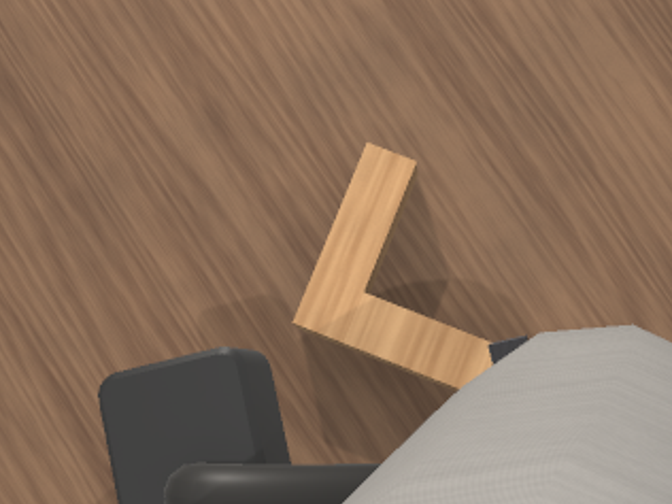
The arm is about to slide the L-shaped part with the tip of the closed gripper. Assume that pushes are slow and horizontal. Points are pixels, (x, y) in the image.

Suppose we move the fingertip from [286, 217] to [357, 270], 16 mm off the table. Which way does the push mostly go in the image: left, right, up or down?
right

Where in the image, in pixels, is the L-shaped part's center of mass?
[393, 296]

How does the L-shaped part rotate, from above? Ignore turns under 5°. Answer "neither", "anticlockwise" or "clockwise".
neither
